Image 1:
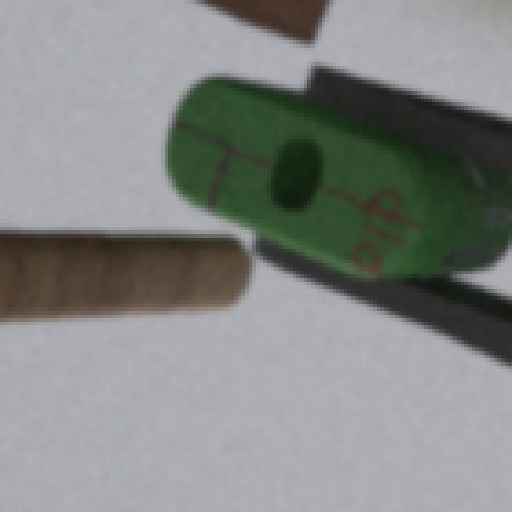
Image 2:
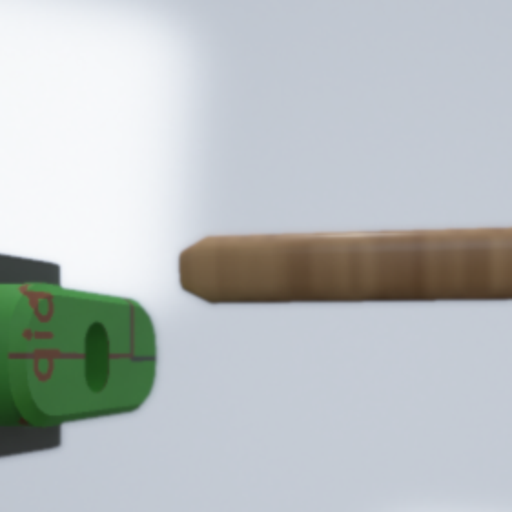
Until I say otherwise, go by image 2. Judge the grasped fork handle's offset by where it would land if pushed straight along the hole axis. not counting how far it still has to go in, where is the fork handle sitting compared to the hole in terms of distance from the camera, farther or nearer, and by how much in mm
nearer, 4.2 mm
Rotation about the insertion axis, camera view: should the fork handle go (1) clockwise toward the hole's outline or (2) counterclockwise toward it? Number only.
1
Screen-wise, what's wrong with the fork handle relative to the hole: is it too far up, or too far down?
It's too far up on the screen.
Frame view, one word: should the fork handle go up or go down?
down
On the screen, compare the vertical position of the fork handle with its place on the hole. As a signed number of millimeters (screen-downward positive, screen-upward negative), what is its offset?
-12.7 mm
